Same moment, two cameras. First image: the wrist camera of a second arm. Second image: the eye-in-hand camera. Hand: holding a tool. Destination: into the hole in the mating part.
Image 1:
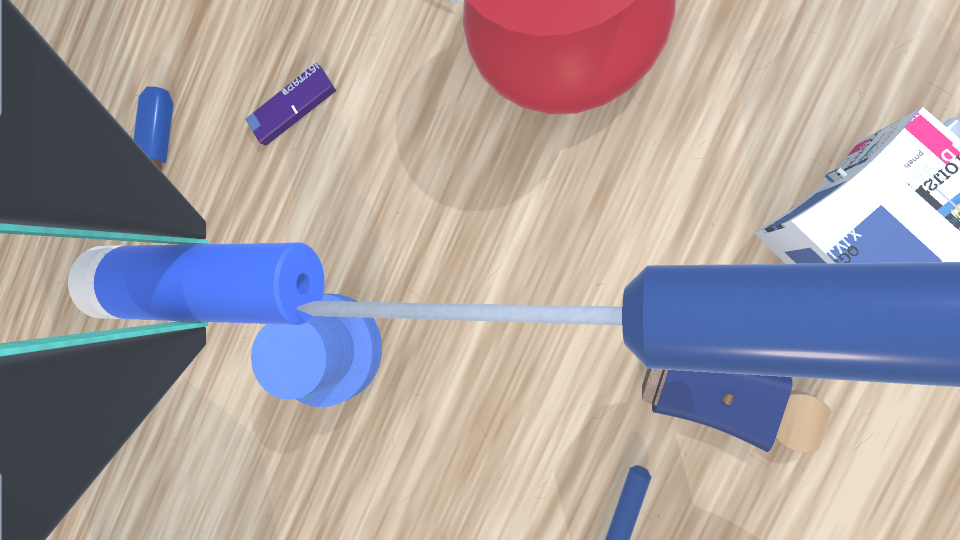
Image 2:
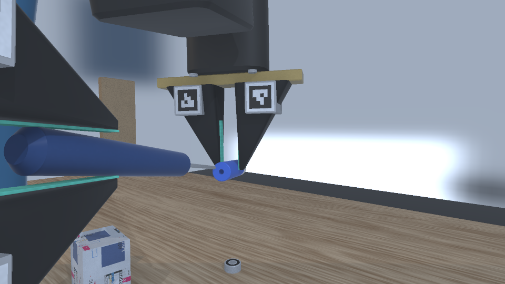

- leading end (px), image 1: [297, 308]
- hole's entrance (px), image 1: [303, 283]
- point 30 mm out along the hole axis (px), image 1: [536, 285]
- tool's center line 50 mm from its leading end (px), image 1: [751, 319]
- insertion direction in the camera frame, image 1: [-0.96, 0.00, 0.28]
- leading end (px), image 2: [215, 167]
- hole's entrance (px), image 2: [221, 171]
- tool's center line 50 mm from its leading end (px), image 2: [168, 163]
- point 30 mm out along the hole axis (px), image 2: [197, 177]
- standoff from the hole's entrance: 0.6 mm
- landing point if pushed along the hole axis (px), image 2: [216, 167]
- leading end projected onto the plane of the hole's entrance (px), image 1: [292, 307]

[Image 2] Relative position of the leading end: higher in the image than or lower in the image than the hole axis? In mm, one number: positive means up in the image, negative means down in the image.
2.8

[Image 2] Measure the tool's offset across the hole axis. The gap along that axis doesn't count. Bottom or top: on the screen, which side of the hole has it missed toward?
top

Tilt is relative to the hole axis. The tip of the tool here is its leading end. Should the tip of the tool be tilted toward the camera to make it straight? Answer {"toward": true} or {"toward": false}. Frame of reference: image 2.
{"toward": true}

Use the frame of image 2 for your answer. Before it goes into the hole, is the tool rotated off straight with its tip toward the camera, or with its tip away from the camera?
It's rotated with its tip away from the camera.

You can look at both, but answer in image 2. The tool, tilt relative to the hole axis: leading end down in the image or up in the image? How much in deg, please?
down, 6°

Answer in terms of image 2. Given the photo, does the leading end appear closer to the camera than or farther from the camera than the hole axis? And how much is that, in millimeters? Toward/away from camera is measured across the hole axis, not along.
farther, 2.4 mm

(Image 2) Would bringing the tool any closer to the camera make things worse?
No

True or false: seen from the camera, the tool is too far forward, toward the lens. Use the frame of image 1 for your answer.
True
